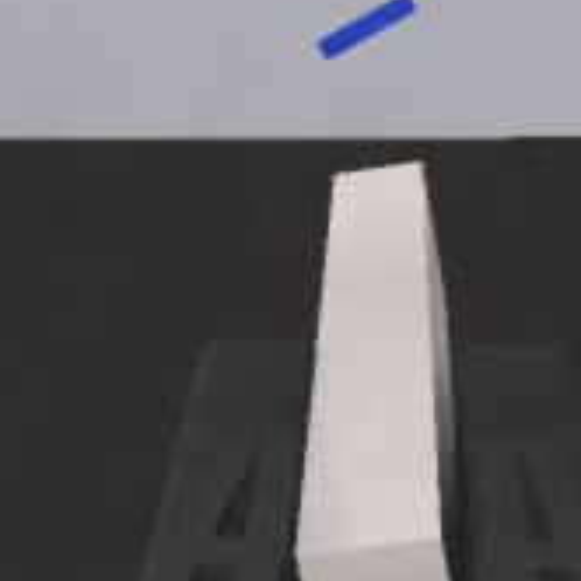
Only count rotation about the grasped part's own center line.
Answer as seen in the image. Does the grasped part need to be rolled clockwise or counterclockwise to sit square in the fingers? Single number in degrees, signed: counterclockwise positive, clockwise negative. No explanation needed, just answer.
-10
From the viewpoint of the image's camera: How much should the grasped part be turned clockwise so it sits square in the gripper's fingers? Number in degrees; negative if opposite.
10
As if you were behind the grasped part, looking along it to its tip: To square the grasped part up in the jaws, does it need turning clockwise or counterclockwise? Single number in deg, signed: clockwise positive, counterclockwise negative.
10
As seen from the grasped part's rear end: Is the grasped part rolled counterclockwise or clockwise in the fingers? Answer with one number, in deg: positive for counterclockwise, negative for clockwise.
10
